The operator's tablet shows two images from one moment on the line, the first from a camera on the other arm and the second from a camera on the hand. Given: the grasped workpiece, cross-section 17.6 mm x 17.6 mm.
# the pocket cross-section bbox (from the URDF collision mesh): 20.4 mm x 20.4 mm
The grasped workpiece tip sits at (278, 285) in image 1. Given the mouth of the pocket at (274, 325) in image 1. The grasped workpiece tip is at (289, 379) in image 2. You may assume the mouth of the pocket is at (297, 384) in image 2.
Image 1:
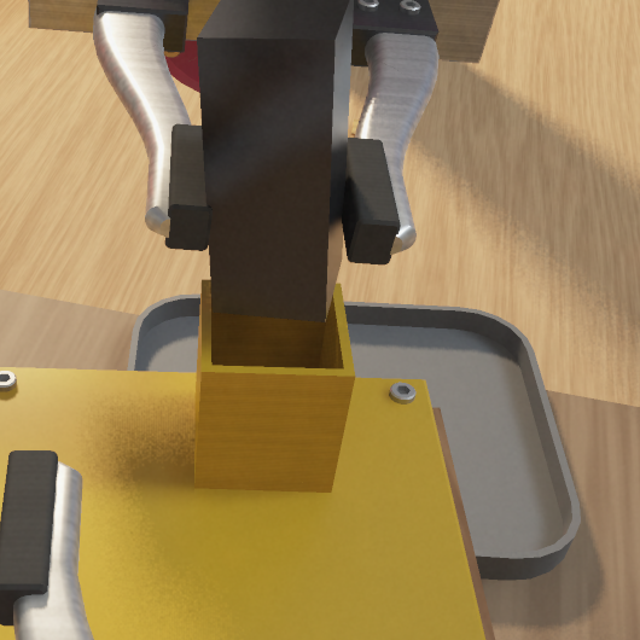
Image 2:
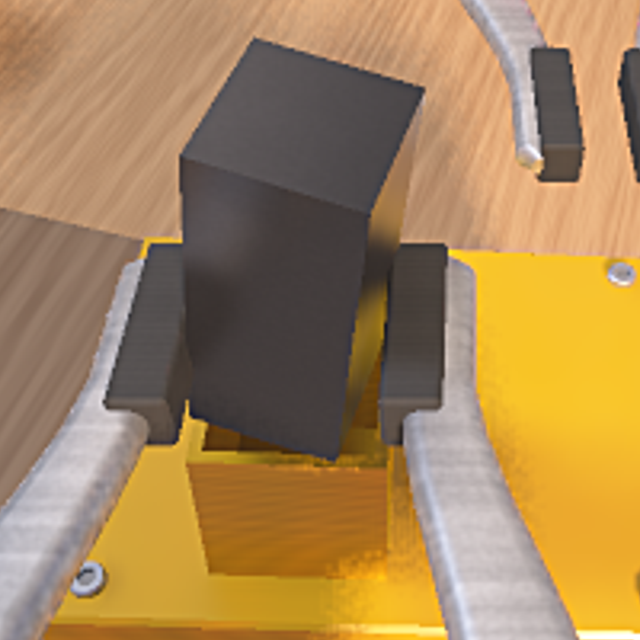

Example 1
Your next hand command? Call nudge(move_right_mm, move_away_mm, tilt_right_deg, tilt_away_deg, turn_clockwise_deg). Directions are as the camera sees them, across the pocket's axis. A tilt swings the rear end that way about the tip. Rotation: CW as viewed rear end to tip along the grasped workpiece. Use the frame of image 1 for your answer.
nudge(0.1, -3.4, 6, -2, -14)
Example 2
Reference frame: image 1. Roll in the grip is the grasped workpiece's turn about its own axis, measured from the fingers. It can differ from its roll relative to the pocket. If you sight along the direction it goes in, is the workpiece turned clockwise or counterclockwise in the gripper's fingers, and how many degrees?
Clockwise, 14 degrees
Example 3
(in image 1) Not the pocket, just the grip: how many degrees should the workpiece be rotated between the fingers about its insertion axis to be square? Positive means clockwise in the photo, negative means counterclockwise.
-14°
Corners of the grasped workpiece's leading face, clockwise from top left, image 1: (236, 252), (342, 259), (325, 322), (212, 312)
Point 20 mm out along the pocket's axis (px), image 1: (287, 219)
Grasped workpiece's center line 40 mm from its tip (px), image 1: (277, 35)
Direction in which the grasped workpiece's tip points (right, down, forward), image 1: [0.10, 0.74, 0.67]
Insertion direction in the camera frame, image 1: [0.00, 0.70, 0.71]
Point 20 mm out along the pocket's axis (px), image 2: (289, 276)
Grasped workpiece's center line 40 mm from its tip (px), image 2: (307, 142)
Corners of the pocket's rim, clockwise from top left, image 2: (227, 317), (384, 324), (374, 457), (201, 450)
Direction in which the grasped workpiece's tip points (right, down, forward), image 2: [-0.16, 0.65, 0.74]
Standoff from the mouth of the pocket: 5.4 mm
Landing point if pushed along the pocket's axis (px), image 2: (292, 406)
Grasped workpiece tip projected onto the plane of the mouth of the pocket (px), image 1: (275, 312)
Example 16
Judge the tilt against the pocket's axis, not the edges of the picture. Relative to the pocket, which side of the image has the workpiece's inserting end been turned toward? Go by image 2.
Left
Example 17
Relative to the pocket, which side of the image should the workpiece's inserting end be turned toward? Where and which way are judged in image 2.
Right
